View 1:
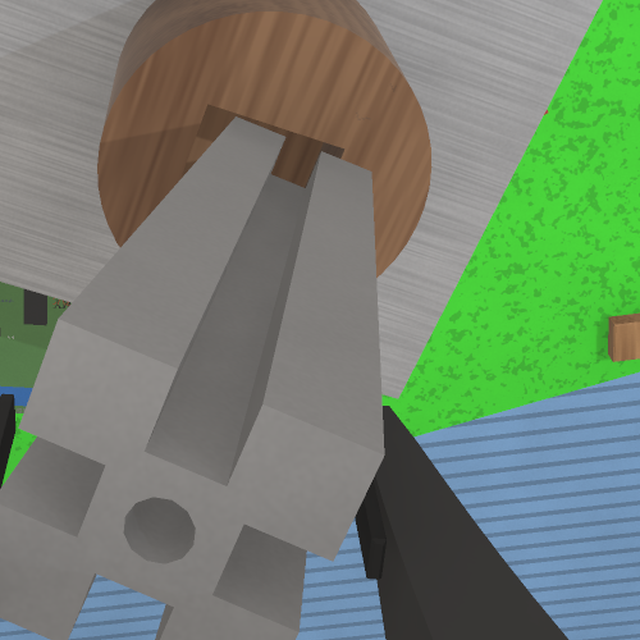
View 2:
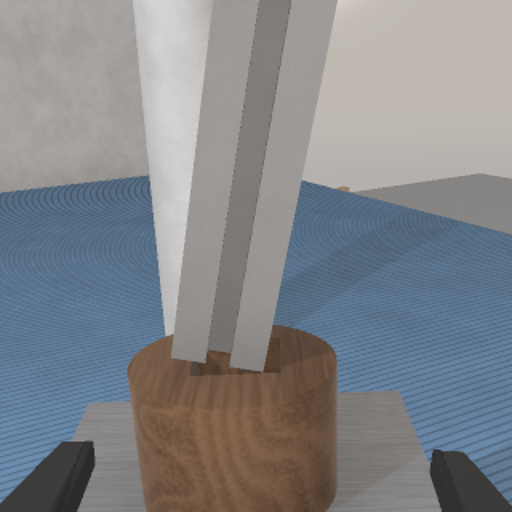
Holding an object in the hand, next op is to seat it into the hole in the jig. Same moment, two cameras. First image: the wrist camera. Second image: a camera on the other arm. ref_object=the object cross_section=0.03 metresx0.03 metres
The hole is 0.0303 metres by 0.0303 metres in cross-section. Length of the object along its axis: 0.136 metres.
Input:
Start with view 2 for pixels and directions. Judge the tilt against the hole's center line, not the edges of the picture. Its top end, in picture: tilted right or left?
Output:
right
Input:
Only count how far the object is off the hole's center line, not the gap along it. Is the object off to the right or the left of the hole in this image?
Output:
The left
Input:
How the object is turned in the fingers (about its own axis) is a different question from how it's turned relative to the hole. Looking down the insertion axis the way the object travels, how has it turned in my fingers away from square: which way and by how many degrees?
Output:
Clockwise, 19 degrees
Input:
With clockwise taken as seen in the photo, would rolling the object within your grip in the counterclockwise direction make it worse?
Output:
No
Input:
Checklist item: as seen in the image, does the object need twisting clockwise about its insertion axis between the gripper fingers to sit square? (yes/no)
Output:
No
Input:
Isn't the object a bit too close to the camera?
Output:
No
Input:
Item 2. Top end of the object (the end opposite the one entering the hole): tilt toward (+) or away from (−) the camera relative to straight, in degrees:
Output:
10°
